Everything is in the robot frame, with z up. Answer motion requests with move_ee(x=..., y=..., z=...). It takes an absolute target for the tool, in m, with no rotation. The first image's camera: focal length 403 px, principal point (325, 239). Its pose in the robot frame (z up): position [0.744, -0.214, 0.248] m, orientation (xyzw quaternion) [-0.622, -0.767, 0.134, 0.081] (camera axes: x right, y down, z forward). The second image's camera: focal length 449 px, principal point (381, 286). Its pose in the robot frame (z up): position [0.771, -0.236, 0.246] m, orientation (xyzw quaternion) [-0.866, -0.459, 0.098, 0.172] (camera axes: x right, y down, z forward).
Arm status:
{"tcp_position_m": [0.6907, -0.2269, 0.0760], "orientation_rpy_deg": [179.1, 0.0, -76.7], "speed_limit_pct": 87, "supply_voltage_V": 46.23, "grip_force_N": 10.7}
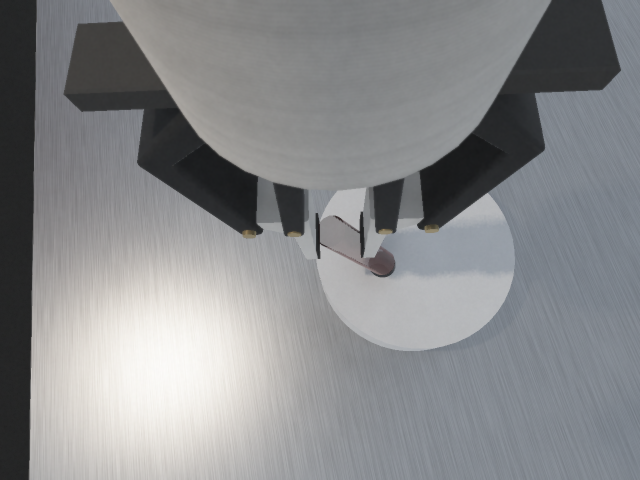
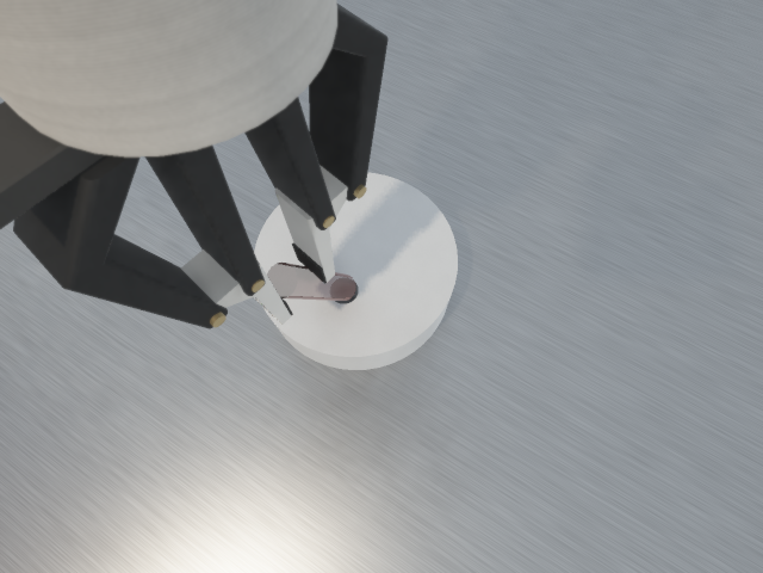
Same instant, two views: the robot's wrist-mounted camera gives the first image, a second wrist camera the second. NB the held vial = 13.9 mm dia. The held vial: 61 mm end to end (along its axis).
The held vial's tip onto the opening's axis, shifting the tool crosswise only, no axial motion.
move_ee(x=0.6905, y=-0.2272, z=0.0760)
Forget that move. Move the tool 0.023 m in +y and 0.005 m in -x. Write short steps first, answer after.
Now at [0.6907, -0.2269, 0.0760]
Move by [-0.0050, 0.0230, 0.0000]
x: 0.6907 - 0.0050 = 0.6857
y: -0.2269 + 0.0230 = -0.2039
z: 0.0760 + 0.0000 = 0.0760
Final answer: move_ee(x=0.6857, y=-0.2039, z=0.0760)
